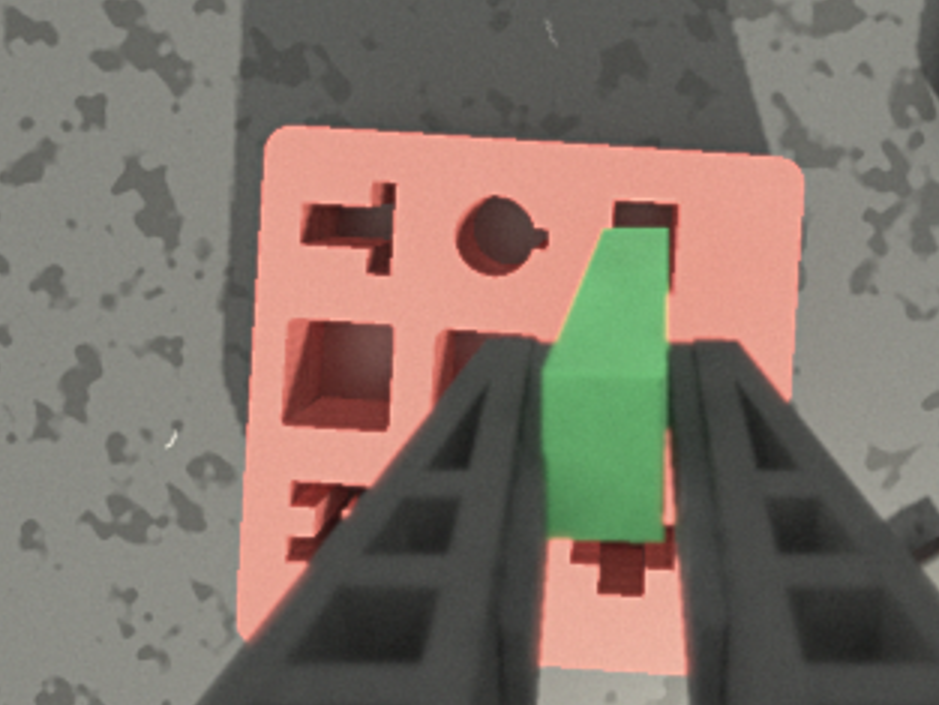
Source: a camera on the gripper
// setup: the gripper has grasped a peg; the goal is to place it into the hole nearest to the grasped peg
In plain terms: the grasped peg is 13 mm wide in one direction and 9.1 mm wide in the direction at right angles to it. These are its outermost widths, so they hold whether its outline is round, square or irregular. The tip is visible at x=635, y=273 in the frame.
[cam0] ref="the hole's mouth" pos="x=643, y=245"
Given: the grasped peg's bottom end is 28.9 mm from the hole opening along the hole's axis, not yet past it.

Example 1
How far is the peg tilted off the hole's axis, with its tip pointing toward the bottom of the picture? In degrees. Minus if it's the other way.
-5

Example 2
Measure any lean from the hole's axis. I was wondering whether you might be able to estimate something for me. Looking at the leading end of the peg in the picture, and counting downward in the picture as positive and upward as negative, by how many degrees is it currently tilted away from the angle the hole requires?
-5°

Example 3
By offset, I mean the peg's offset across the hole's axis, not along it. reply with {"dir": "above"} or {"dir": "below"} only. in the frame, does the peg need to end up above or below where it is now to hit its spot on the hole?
{"dir": "above"}

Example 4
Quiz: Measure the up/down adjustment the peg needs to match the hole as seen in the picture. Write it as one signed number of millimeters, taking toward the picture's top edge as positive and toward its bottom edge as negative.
+1.9 mm

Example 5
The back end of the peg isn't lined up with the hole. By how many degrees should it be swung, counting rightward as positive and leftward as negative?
+2°
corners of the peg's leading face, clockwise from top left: x=602, y=227, x=667, y=227, x=667, y=318, x=603, y=318
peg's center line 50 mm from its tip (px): x=619, y=366
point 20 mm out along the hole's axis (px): x=645, y=255
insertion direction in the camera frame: [0.01, -0.01, 1.00]
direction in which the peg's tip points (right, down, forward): [0.05, -0.10, 0.99]
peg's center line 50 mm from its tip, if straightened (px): x=639, y=320
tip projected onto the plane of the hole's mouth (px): x=633, y=257
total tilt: 6 degrees
